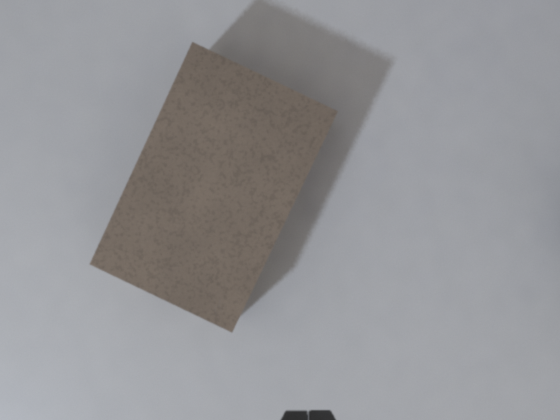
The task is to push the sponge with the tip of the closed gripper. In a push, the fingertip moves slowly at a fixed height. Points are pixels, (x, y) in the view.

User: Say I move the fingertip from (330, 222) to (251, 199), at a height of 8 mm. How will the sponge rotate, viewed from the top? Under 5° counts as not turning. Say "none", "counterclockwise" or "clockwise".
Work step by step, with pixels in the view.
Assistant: In the view, it goes mostly left.
The center of mass is at (217, 188).
The push's line passes through the center of mass.
Pushing left, through the center of mass, slides it with almost no turn.
Answer: none
